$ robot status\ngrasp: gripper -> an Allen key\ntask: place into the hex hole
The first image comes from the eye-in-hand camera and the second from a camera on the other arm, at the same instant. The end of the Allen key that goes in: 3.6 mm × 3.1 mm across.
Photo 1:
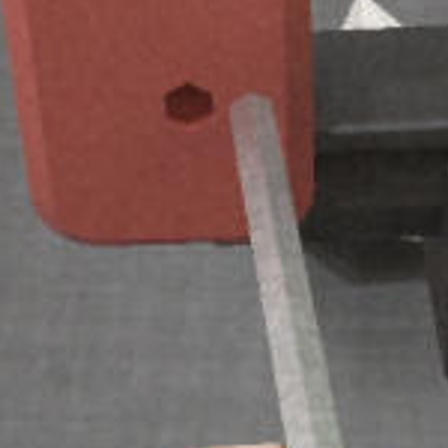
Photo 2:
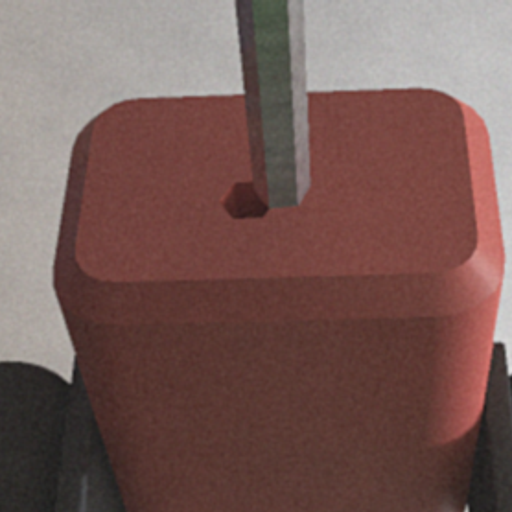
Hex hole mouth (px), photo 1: x=189, y=106
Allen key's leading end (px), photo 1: x=251, y=112
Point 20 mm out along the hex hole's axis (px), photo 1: x=182, y=268
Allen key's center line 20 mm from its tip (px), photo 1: x=282, y=278
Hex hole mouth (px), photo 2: x=248, y=199
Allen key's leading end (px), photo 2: x=282, y=190
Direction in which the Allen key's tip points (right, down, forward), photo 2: [0.05, 0.47, 0.88]
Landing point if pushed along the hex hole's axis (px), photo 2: x=286, y=248
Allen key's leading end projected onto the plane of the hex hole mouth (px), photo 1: x=250, y=72
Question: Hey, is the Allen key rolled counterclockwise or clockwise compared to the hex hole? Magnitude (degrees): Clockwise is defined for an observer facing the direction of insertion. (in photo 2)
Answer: 5 deg counterclockwise
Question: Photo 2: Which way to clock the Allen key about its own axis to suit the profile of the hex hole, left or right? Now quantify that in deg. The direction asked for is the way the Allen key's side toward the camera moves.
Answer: 5 deg left
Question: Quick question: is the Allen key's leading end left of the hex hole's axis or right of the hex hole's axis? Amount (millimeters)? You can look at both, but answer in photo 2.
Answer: 2 mm right
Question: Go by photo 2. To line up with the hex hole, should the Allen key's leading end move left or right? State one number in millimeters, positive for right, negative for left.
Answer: -2
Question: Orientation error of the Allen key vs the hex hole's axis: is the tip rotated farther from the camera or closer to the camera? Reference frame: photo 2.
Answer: Farther
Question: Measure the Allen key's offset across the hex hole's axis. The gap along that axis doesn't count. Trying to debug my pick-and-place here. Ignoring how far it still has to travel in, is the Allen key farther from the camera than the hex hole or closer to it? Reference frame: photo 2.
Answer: Closer
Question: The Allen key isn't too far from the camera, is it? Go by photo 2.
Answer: No, it isn't.
